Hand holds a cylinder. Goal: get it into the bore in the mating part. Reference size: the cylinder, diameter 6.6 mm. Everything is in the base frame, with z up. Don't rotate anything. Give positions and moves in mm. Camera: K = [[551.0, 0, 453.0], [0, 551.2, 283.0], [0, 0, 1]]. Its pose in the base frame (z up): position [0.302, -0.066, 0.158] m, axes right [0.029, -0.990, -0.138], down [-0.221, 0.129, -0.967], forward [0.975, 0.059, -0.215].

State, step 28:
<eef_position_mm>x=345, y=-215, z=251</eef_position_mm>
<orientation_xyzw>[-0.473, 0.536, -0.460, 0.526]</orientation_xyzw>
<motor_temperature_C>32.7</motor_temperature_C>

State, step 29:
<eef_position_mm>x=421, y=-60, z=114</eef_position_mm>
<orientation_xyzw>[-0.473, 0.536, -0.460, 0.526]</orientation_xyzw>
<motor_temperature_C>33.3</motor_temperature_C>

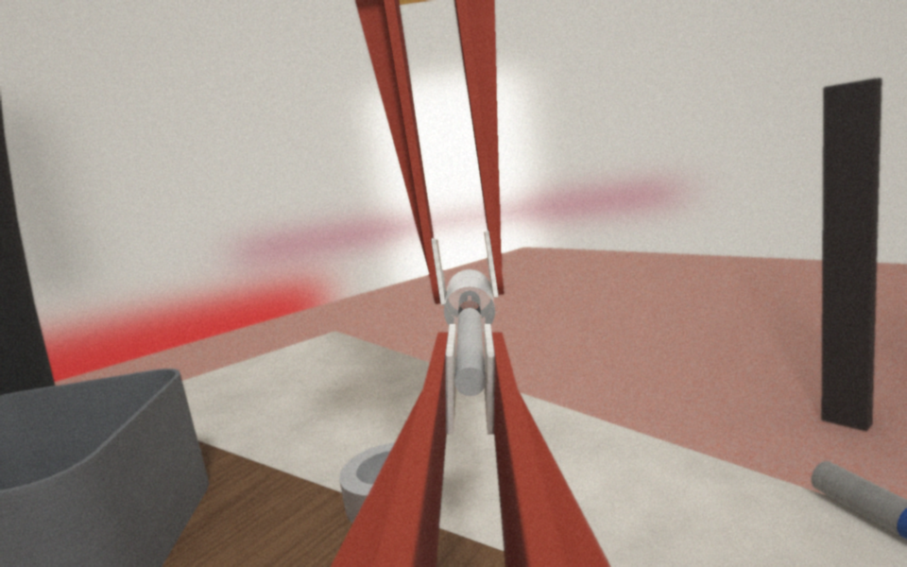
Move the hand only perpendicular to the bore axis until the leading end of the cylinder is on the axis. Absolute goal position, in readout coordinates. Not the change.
x=421, y=-60, z=114
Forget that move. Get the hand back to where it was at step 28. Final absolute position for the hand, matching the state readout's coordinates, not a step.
x=345, y=-215, z=251
